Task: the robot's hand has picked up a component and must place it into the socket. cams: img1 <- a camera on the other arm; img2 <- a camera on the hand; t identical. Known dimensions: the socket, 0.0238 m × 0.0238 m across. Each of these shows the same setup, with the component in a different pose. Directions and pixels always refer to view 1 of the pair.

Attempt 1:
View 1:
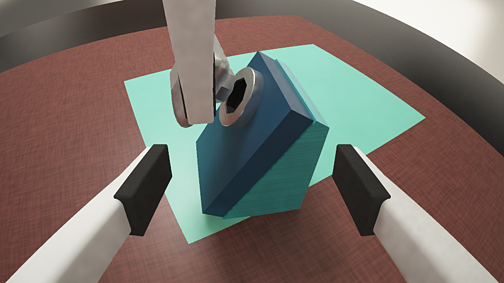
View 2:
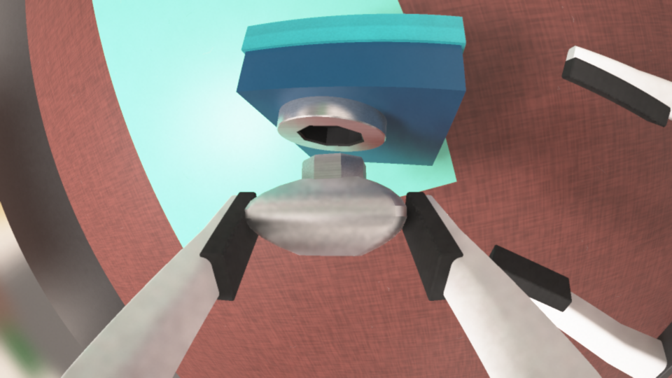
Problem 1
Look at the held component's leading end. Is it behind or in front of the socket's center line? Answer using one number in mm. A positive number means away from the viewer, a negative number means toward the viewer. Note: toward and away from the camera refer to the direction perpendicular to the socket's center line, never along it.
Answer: -5.1

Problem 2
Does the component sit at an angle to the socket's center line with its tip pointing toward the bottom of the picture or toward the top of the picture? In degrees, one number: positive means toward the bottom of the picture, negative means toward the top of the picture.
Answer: -1.9

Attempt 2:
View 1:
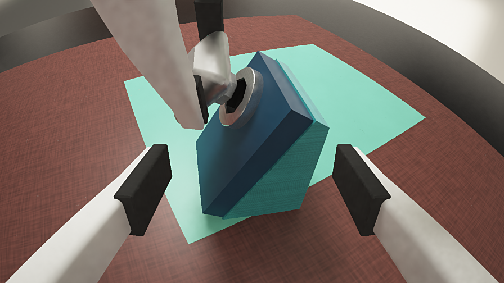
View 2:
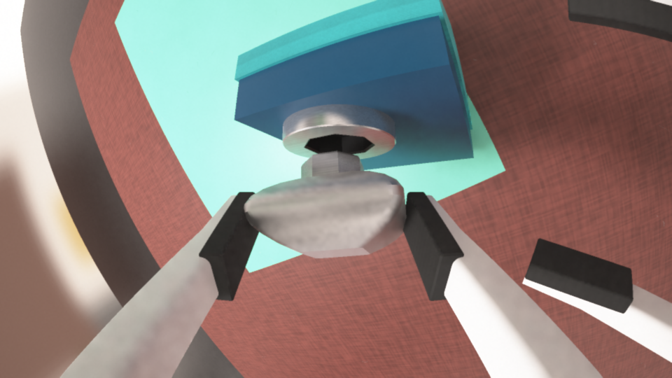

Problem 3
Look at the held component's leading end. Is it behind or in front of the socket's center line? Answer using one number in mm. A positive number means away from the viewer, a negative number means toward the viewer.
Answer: 2.5

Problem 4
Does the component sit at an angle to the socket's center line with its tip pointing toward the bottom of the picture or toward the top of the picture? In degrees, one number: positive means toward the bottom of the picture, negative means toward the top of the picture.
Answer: 4.0

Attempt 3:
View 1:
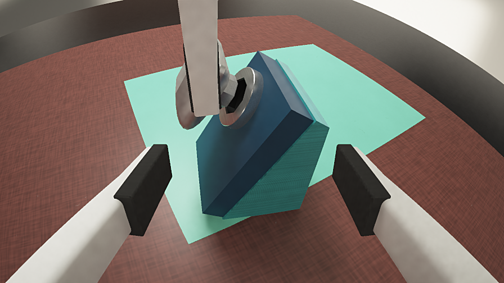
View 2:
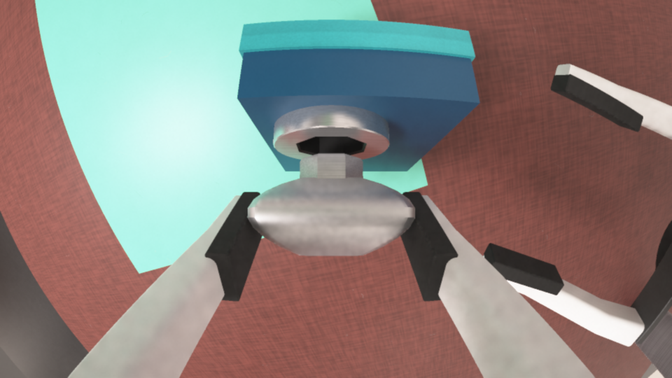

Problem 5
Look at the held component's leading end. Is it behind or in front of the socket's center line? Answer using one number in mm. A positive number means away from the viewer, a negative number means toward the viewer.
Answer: 0.0

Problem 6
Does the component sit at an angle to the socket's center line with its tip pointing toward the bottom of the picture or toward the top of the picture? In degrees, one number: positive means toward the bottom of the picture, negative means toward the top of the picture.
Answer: 0.0
